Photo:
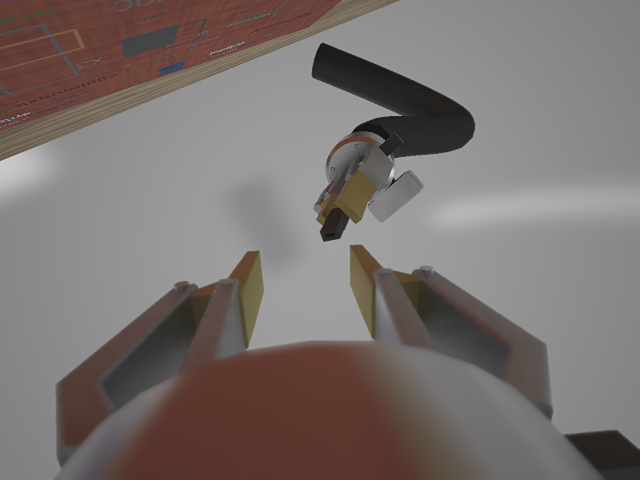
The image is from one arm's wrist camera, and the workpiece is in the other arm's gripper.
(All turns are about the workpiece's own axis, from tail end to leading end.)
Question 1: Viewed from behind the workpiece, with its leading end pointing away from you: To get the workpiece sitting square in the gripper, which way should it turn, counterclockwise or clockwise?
clockwise
